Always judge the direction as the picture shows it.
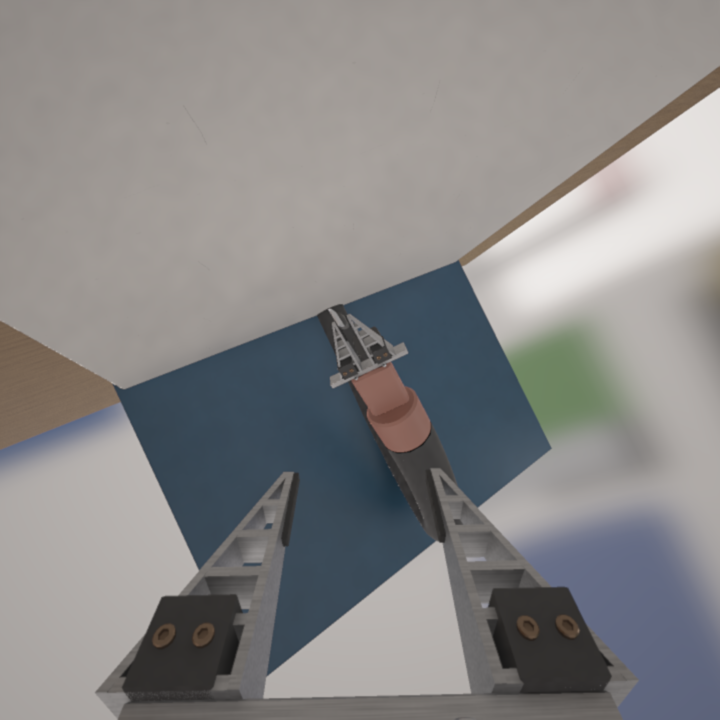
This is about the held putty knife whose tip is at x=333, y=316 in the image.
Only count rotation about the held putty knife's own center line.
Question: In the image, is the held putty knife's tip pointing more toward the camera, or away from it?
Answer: Toward
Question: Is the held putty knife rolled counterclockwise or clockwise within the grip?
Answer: Counterclockwise
